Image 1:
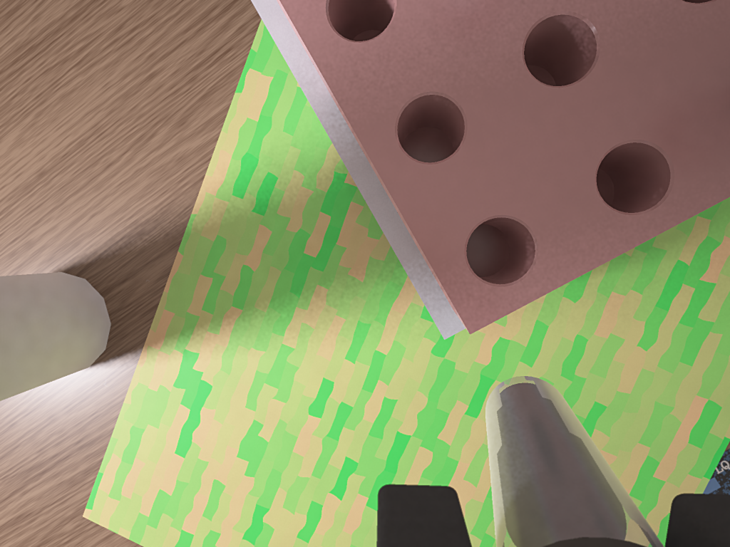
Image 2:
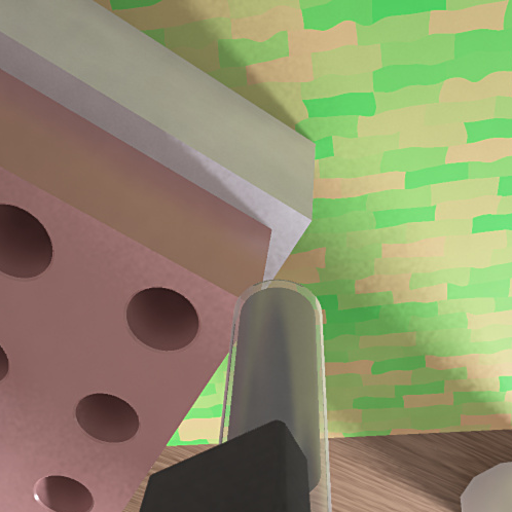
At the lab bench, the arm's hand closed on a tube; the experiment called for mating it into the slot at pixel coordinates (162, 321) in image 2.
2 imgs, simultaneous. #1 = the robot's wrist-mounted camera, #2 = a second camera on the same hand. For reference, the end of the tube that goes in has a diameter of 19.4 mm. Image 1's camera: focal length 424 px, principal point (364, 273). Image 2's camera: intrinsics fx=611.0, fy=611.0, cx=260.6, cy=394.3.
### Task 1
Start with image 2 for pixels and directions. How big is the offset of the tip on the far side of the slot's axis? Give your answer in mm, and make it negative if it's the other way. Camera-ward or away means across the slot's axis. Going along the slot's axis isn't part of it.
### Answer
-29.7

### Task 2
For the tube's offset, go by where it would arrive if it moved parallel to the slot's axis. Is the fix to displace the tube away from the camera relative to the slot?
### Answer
Yes

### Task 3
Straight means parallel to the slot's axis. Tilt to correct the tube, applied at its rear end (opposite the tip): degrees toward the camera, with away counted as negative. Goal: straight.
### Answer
6.8°

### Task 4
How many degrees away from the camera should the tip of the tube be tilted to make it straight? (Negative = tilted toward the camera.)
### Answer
6.8°

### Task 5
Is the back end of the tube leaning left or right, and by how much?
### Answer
Right, 4.6°

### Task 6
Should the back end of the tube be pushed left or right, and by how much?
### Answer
Left, 4.6°

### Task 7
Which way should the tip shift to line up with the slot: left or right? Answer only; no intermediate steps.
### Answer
left

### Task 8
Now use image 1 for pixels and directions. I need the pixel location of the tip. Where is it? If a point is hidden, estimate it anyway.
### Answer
(526, 414)

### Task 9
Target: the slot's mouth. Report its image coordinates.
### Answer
(501, 251)

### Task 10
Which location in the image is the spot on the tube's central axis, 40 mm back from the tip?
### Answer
(557, 503)

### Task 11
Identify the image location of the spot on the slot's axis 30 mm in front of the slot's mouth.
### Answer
(527, 251)

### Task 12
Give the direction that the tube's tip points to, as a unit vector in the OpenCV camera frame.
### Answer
[0.25, -0.02, 0.97]

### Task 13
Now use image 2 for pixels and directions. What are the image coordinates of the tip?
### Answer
(277, 313)

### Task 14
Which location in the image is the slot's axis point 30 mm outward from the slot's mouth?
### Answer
(135, 384)

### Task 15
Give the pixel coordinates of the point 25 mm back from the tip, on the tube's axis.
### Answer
(275, 393)

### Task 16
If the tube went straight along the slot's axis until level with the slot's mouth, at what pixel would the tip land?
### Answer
(284, 257)

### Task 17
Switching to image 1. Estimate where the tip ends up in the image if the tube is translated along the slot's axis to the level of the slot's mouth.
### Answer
(501, 378)
